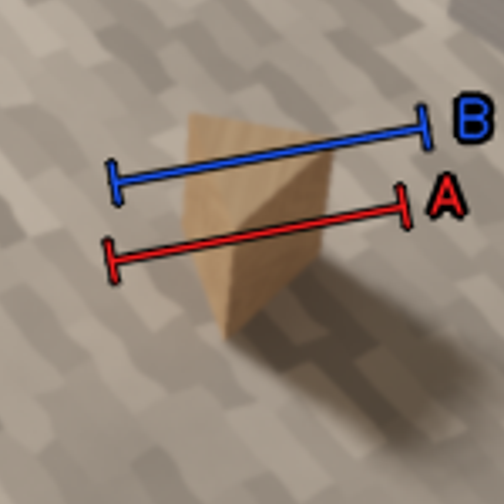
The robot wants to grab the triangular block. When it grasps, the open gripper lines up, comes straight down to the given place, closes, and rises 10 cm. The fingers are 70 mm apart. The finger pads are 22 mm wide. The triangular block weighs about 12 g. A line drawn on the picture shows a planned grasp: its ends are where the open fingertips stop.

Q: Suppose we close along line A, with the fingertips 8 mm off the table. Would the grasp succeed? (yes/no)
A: yes
